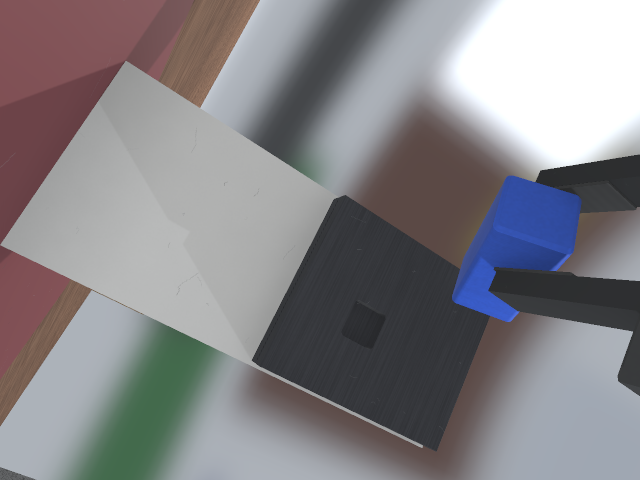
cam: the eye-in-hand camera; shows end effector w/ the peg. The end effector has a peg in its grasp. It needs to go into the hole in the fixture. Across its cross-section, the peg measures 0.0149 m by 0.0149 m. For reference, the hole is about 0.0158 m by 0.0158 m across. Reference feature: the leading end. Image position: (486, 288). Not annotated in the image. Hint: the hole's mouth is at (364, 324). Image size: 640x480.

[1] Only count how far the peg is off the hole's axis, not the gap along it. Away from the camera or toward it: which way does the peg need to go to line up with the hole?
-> away
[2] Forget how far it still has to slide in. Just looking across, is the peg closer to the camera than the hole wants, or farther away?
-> closer
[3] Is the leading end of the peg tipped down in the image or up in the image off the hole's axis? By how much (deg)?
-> 25 deg down
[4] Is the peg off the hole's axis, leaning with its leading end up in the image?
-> no
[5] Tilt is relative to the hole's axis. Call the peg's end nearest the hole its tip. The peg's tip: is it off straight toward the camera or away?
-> Away, by 25°.
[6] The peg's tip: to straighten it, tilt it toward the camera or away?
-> Toward, by 25°.
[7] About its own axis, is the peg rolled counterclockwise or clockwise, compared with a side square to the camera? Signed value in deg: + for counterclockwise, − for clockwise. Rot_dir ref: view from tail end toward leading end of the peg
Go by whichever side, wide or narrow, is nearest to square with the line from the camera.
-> 16
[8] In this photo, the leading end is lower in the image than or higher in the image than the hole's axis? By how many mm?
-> 16.6 mm higher
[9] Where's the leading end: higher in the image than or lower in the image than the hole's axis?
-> higher
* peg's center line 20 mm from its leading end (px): (514, 246)
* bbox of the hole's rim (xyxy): [340, 298, 387, 350]
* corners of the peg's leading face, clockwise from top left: (466, 258), (517, 276), (507, 320), (453, 300)
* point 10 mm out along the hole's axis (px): (375, 327)
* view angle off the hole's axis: 27 deg
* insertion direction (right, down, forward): [-0.37, 0.06, 0.93]
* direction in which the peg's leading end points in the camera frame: [-0.01, 0.53, 0.85]
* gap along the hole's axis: 79.7 mm
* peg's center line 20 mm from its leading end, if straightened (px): (551, 291)
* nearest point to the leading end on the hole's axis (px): (506, 358)
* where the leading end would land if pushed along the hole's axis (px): (350, 281)
